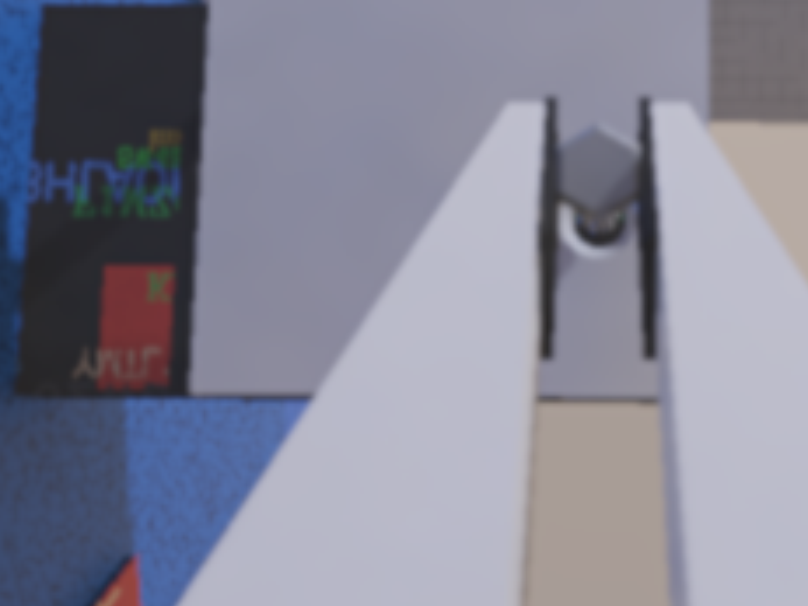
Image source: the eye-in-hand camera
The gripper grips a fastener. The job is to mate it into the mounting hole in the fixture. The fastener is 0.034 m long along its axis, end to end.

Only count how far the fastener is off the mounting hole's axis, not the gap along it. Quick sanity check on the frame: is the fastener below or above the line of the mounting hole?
Above
